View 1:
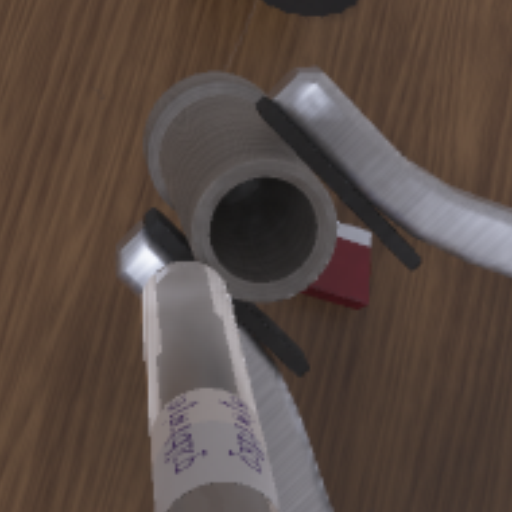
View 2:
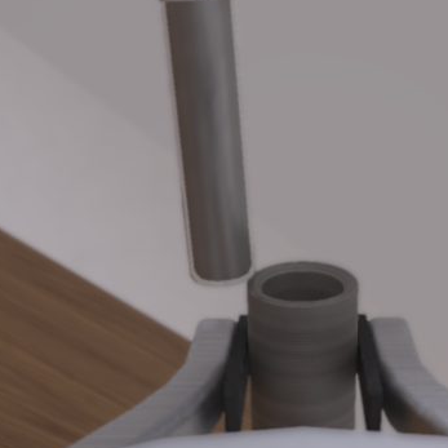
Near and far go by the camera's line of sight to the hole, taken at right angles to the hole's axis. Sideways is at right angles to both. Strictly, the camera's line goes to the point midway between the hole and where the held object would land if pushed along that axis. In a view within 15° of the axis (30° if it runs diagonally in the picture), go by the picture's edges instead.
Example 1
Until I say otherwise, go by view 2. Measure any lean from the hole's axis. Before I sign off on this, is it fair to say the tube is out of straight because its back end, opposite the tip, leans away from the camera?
Yes
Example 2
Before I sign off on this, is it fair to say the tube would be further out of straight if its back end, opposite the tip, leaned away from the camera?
Yes
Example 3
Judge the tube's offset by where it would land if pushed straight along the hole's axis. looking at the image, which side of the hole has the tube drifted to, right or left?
left
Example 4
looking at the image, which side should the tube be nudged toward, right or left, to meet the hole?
right
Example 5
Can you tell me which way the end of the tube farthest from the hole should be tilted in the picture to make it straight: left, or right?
Right
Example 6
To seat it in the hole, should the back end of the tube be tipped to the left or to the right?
right
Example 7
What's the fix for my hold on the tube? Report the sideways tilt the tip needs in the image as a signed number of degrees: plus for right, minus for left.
-3°
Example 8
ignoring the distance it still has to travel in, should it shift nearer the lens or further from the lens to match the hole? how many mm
nearer the lens, 1.8 mm
